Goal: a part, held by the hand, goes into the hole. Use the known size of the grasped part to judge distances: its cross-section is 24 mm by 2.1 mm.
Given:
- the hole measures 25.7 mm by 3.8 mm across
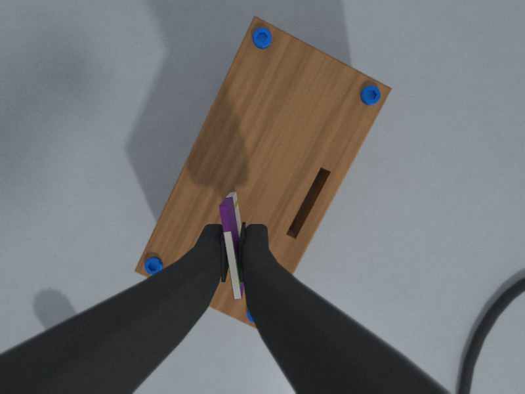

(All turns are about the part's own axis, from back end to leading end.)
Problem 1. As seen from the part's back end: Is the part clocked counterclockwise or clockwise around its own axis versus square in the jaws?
counterclockwise
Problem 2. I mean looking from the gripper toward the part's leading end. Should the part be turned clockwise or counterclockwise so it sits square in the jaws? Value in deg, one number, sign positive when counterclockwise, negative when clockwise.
-8.3
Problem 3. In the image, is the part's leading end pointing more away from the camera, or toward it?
away
